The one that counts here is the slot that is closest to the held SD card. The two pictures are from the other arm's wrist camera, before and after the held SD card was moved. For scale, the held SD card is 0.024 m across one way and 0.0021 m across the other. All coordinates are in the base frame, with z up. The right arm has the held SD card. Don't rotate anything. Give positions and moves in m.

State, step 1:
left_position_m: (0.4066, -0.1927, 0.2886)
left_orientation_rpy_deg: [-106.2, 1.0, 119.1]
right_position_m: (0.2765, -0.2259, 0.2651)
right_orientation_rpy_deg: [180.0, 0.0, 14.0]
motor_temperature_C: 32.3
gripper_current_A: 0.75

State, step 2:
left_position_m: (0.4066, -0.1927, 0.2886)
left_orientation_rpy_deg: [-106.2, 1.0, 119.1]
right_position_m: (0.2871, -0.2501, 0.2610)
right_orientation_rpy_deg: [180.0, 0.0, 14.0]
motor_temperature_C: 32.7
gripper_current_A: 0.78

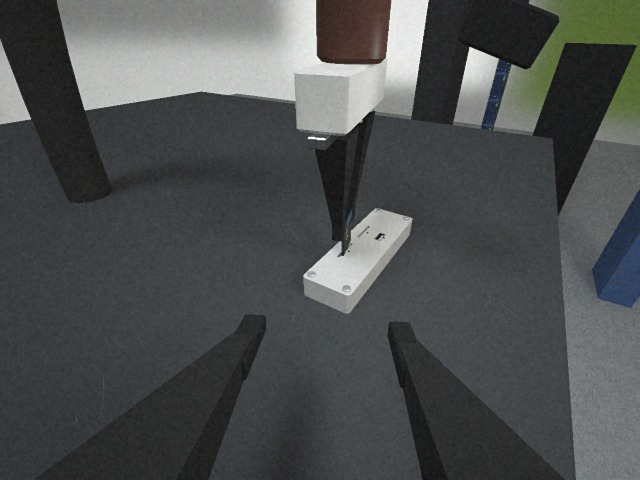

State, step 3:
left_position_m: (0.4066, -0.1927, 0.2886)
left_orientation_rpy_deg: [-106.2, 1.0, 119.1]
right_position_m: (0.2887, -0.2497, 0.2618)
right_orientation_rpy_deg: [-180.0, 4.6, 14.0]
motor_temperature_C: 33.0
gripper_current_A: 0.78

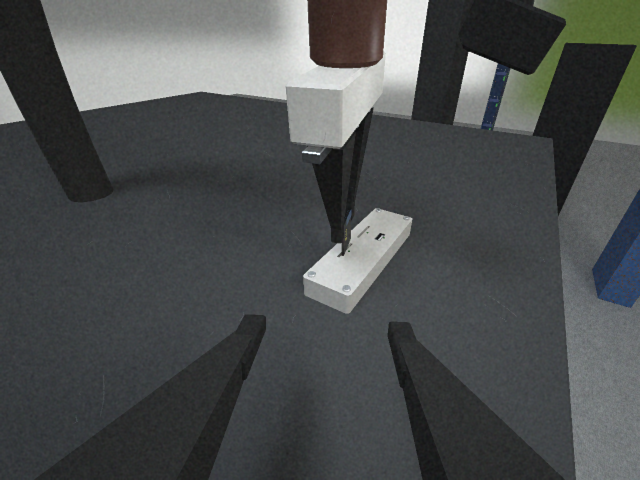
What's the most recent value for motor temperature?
33.0 C
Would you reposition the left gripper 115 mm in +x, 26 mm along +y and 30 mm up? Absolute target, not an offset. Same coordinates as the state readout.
(0.5216, -0.1667, 0.3186)
